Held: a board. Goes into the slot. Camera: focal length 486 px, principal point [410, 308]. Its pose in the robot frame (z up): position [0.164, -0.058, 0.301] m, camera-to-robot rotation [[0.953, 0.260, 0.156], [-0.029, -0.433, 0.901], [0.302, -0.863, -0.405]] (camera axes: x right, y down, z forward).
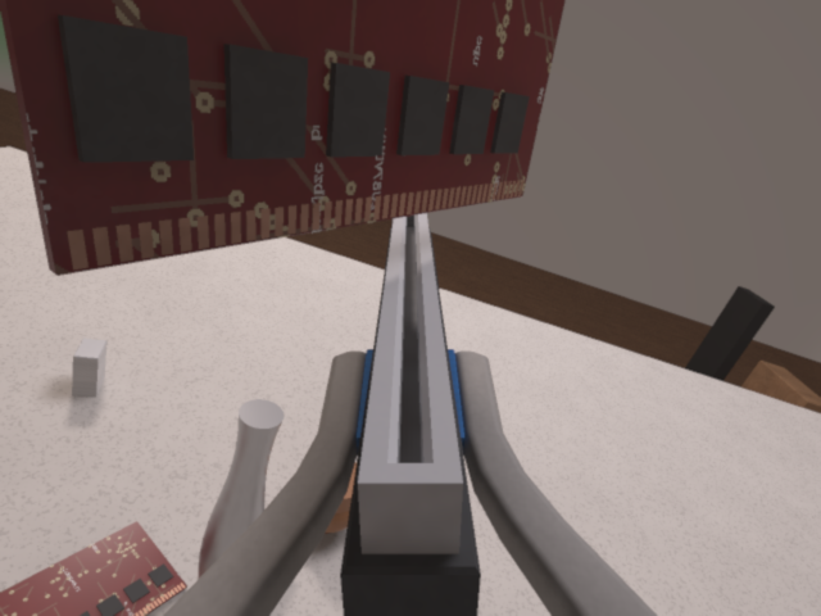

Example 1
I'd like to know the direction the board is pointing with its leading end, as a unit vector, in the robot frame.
[0.18, -0.02, -0.98]
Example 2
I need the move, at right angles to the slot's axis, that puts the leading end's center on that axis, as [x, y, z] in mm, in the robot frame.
[3.3, -1.6, 1.1]
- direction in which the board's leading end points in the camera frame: [-0.12, 0.91, 0.40]
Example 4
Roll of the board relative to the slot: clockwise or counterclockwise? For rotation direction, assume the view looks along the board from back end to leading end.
clockwise
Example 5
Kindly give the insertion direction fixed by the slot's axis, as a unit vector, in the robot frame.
[0.30, -0.03, -0.95]
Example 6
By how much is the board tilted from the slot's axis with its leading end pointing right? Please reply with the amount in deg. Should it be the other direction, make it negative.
-7
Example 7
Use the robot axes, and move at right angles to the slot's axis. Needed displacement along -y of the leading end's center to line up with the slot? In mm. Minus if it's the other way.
1.6
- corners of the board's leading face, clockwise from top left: [78, 266], [511, 196], [518, 197], [85, 272]
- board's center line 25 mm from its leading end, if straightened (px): [385, 40]
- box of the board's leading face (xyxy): [78, 196, 518, 272]
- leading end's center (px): [388, 218]
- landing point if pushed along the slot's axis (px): [389, 260]
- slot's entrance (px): [410, 262]
